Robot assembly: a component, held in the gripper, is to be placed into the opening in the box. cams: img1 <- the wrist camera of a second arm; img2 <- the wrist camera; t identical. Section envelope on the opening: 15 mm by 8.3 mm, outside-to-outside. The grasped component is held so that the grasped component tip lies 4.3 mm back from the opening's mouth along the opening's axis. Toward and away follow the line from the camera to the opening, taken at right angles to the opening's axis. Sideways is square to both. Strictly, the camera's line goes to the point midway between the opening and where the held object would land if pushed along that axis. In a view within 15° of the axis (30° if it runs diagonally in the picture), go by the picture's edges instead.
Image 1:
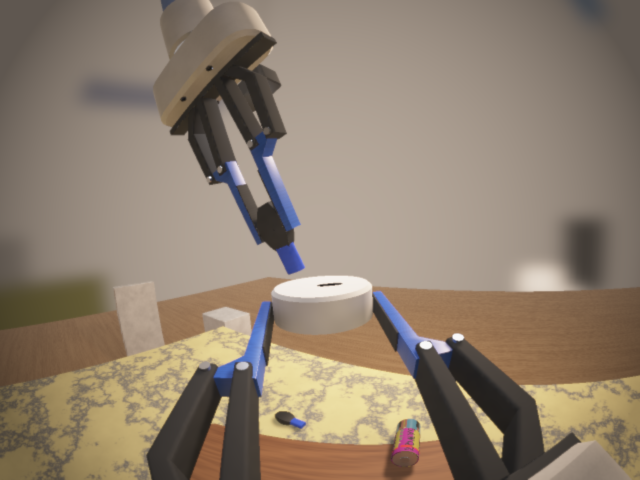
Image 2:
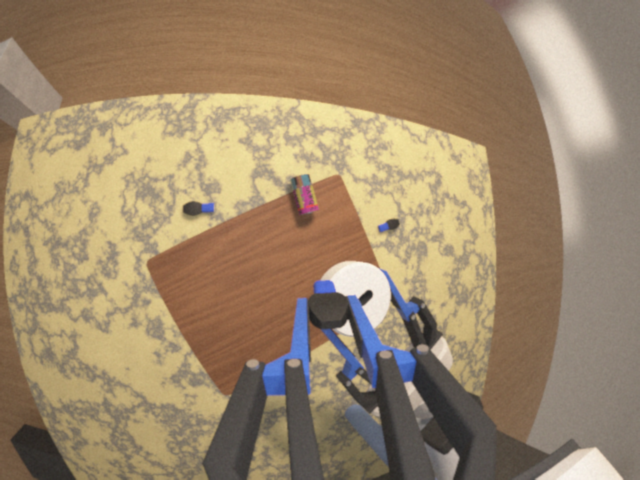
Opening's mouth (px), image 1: (329, 284)
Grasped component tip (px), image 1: (296, 271)
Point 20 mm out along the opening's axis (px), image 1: (327, 249)
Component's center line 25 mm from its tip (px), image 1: (280, 238)
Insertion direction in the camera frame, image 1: [0.07, 1.00, 0.04]
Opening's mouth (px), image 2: (365, 297)
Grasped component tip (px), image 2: (323, 285)
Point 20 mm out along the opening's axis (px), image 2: (379, 303)
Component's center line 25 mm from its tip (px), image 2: (326, 302)
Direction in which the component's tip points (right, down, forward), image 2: [-0.06, -0.23, 0.97]
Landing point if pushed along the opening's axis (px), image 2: (321, 284)
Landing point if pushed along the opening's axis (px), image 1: (297, 277)
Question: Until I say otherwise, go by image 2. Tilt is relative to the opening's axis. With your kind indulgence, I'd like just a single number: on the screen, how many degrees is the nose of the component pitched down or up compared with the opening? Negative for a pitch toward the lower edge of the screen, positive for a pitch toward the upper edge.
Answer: +19°
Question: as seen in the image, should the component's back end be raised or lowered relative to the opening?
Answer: it should be raised.
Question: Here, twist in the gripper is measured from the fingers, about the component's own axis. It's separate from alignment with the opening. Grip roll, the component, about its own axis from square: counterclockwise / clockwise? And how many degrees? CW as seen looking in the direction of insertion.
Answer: 0°
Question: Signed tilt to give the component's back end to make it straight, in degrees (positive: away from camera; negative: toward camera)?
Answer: +9°
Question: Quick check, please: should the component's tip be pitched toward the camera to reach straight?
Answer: Yes
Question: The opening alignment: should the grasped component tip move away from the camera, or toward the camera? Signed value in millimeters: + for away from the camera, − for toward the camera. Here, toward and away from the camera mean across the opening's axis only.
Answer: 36.7
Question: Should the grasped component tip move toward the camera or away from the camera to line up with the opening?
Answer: Away
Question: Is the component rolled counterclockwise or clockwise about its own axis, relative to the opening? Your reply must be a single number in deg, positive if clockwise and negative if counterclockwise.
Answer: 34
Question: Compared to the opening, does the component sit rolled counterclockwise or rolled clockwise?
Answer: Clockwise
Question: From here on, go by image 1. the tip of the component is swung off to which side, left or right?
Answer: right
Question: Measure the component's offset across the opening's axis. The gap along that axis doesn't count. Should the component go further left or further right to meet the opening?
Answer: right
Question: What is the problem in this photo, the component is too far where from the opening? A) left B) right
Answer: A
